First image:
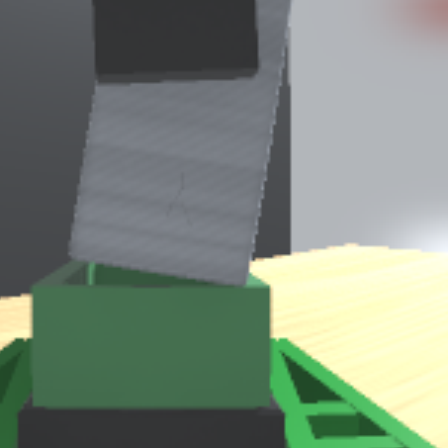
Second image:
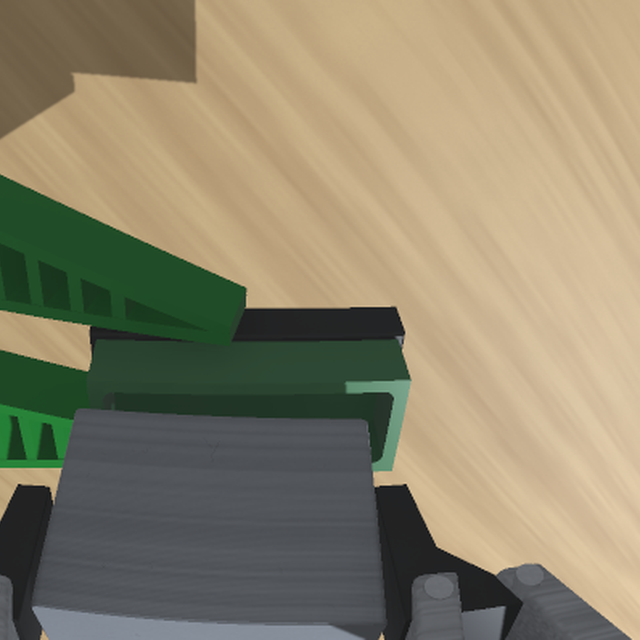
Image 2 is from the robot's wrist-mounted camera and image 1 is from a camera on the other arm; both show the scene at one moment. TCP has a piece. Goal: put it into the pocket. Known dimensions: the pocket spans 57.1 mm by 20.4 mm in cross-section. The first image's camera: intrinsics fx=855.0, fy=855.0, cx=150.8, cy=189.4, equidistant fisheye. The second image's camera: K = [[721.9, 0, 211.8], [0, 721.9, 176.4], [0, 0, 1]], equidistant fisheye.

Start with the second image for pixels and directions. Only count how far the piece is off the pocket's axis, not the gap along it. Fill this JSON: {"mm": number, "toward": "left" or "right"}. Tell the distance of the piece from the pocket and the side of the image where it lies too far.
{"mm": 6, "toward": "left"}
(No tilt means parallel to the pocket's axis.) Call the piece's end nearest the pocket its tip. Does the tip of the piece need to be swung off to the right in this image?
No.
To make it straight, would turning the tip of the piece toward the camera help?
No
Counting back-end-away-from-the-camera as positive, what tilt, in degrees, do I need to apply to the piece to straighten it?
-9.1 degrees
